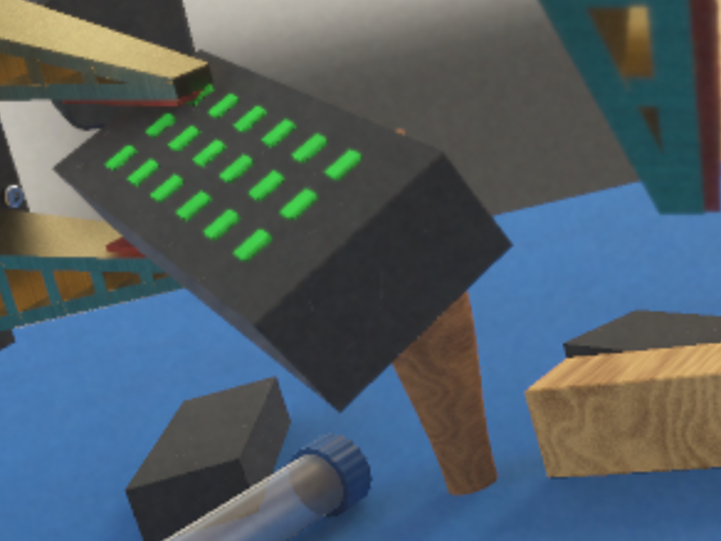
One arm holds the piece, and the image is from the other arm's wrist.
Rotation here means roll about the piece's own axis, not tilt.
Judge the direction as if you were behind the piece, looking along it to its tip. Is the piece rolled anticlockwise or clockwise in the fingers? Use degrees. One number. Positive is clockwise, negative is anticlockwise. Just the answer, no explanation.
27
